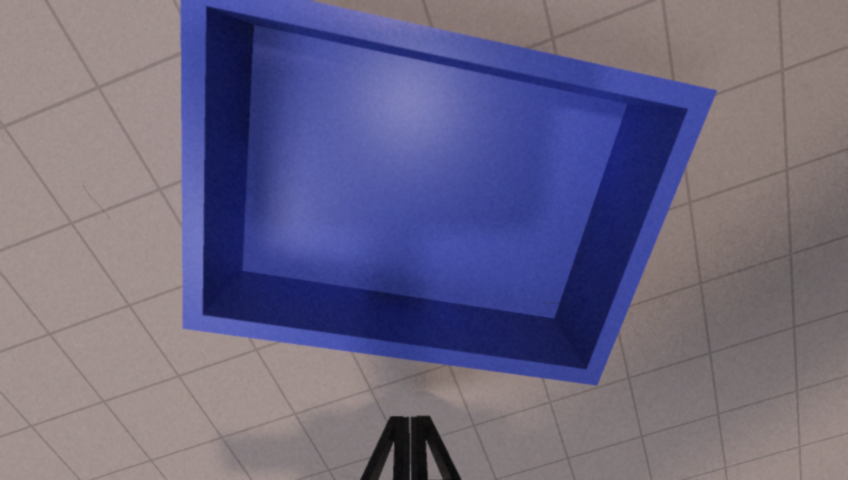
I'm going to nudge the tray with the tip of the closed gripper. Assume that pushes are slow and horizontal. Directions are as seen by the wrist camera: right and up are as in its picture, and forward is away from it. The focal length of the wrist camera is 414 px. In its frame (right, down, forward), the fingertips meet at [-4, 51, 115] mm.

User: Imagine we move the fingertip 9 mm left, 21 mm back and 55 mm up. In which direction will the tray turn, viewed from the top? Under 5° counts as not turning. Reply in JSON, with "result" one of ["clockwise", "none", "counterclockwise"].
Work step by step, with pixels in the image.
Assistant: The push goes from [410, 423] to [366, 223].
In the image, it goes mostly up.
The center of mass is at [425, 197]. Projected to the push's height, it's at [426, 201].
The push's line passes left of the center of mass.
Pushing up, left of the center of mass, turns it clockwise.
Answer: {"result": "clockwise"}
